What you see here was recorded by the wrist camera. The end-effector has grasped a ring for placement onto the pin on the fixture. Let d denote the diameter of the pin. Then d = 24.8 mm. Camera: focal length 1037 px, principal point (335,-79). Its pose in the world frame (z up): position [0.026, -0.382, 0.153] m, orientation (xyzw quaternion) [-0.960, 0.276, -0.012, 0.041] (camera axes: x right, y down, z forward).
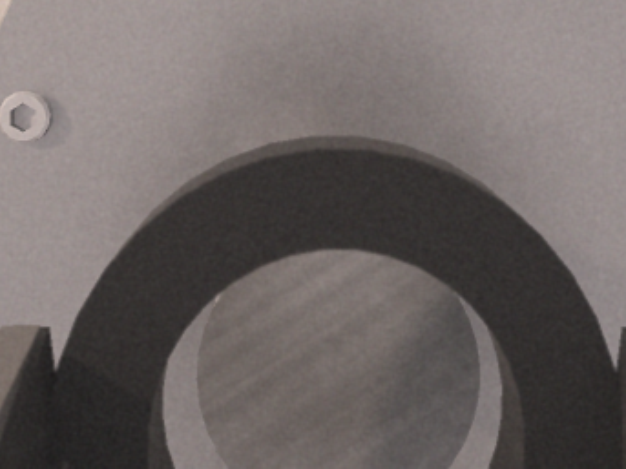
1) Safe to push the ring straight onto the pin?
No. Tilt the ring's back end 2° to the left, pivoting on its leading end. Shift the ring 2.5 mm further from the camera. Then push it straight on.
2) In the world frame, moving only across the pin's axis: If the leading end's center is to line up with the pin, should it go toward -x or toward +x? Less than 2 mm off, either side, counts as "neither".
neither
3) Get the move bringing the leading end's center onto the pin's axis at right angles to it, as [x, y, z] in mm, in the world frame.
[-1.0, -2.4, 0.0]
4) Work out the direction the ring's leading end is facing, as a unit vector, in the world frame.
[-0.03, 0.02, -1.00]
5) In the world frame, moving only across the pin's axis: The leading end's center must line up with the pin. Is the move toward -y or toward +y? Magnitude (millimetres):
-y, 2.4 mm
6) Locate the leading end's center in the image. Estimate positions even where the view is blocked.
(333,398)
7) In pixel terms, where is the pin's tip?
(338,374)
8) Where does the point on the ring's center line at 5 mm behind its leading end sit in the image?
(335,425)
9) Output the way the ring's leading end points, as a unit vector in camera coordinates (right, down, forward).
[-0.04, 0.08, 1.00]
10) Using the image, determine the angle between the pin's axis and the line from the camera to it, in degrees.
19°
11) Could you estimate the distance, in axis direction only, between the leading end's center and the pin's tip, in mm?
12.8 mm
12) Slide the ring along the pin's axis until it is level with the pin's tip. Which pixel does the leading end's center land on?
(333,344)
